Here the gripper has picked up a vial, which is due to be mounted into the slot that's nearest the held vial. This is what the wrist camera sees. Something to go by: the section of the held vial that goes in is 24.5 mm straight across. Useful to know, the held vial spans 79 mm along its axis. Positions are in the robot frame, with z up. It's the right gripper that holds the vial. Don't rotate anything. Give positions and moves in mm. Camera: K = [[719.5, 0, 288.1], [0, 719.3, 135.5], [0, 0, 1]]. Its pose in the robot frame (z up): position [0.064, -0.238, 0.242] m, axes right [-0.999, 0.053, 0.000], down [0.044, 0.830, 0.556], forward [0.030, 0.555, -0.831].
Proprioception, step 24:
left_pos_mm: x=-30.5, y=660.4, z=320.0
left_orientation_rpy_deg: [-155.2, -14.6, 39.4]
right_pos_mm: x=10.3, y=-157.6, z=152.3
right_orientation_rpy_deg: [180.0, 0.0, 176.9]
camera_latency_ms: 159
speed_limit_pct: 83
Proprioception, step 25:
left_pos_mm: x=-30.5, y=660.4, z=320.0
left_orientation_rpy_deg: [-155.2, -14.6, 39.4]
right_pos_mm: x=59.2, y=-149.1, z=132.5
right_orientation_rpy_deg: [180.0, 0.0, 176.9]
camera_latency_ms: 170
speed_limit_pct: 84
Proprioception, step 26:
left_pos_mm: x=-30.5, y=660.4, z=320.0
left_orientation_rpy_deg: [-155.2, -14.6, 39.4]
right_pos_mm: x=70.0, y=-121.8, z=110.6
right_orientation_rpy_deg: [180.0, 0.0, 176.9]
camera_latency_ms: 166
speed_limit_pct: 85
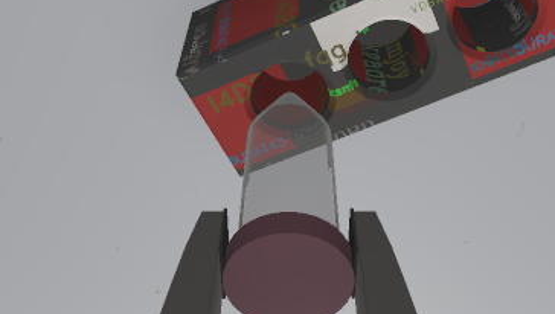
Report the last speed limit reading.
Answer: 85%

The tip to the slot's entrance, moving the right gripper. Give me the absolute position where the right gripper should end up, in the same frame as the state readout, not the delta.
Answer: x=69.9, y=-121.8, z=110.4
